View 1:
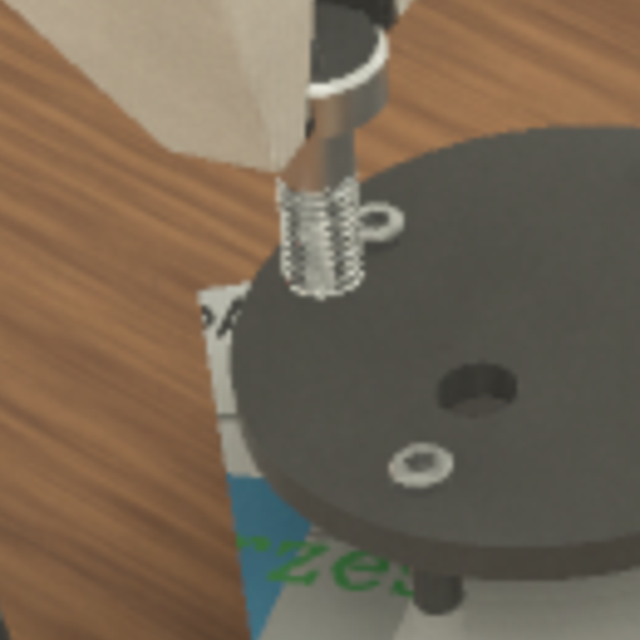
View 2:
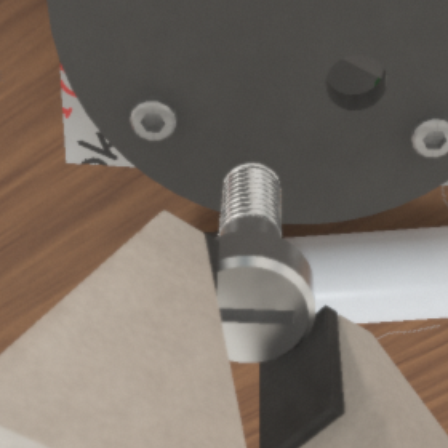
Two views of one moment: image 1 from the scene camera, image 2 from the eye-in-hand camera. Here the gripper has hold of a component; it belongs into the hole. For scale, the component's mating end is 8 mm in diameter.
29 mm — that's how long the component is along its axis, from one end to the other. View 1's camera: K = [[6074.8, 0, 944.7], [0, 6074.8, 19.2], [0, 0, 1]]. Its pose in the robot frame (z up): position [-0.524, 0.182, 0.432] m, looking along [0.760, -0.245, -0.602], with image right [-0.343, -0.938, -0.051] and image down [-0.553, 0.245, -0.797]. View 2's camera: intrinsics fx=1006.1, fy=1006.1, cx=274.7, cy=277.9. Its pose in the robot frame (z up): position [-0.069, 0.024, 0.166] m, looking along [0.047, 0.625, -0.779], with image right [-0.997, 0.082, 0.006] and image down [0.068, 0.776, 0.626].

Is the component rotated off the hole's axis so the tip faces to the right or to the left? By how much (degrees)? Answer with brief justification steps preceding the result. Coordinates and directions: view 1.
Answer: Tip at [323, 275]
20 mm back along its center line: [312, 114]
If it were straight, that would be at [300, 116]
The difference has a component of 12.4 px to the right
At about 10.36 px/mm, that's 12.4 / 10.36 = 1.2 mm
Its rear end leans asin(1.2 / 20) = 3° that way, so its tip points to the left
=> 3° left
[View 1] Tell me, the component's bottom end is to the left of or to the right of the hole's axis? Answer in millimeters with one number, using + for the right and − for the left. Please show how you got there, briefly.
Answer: Tip at [323, 275], hole at [476, 390]
Gap along the axis ≈ 6.8 mm
Pushed straight in, it lands at [331, 328]
Its miss has a component of 135.4 px to the left
Scale that way ≈ 10.15 px/mm
Offset = 135.4 / 10.15 = 13.3 mm
=> -13.3
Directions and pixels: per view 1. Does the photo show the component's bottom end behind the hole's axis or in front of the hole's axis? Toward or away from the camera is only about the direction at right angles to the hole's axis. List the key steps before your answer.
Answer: View 1: tip at [323, 275], hole at [476, 390]
View 2: tip at [251, 187], hole at [356, 83]
Let g be the gap along the axis, d the offset away from view 1's camera, and s the offset to the right in view 1
s ≈ -13.3 mm
In view 1 it looks 13.2 mm out along the axis: 0.77 g + 0.64 d + 0.01 s = 13.2
In view 2 it looks -15.8 mm across the axis (right is positive): -0.96 d + 0.29 s = -15.8
Solving: g = 7.0 mm, d = 12.4 mm
=> Behind
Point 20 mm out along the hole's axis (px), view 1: [456, 232]
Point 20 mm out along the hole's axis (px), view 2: [368, 164]
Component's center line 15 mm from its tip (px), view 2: [250, 248]
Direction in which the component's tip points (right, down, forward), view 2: [0.00, -0.58, 0.82]
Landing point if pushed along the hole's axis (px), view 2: [252, 160]
